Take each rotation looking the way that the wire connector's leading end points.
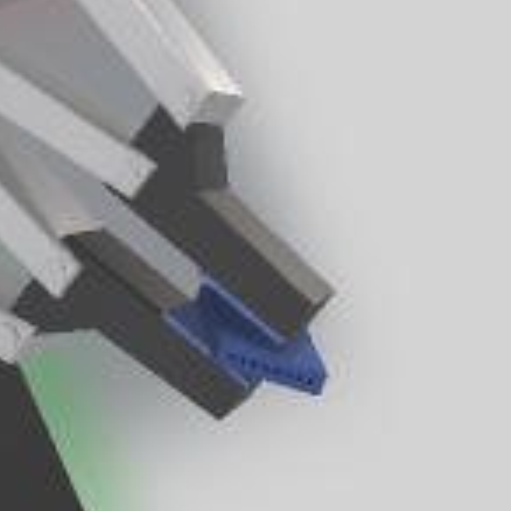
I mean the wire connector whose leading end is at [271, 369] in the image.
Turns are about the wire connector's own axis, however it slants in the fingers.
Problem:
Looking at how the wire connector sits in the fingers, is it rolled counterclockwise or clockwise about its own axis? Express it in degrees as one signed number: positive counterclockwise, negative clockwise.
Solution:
-16
